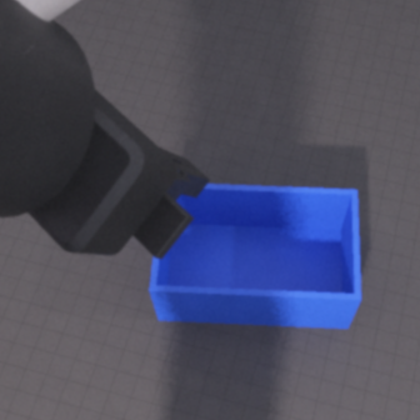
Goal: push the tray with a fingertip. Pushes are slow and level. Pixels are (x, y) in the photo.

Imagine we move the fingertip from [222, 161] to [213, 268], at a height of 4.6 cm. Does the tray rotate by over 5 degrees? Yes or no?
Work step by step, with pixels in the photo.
In the photo, it goes mostly down.
The center of mass is at [255, 260]. Projected to the push's height, it's at [256, 245].
The push's line passes left of the center of mass.
Pushing down, left of the center of mass, turns it counterclockwise.
Answer: Yes
